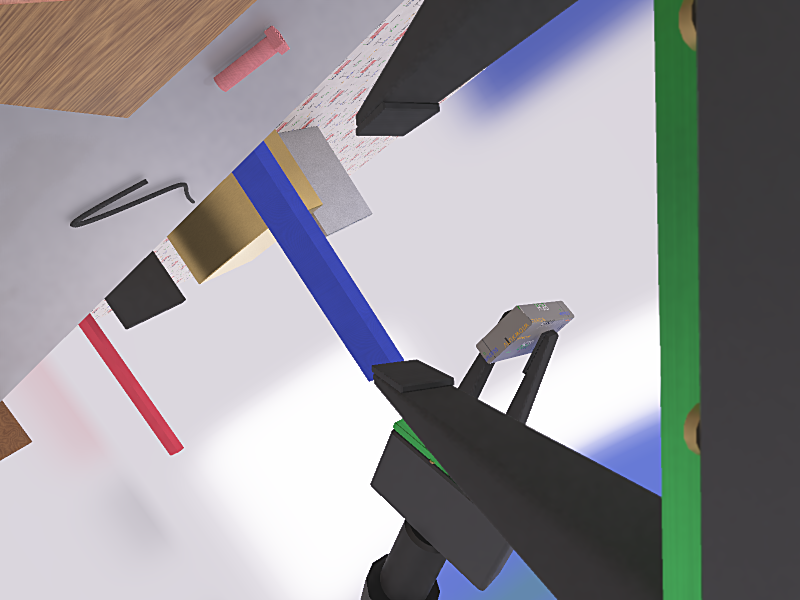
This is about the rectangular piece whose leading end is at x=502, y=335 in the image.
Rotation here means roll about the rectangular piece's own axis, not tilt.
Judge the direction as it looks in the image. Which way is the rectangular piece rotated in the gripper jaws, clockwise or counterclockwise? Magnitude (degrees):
Clockwise, 19.3 degrees
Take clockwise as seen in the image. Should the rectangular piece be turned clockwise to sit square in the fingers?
No
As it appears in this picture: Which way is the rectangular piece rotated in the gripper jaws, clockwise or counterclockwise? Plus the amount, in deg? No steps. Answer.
Clockwise, 19.3 degrees
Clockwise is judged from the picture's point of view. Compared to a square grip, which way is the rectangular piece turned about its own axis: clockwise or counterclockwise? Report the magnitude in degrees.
Clockwise, 19.3 degrees
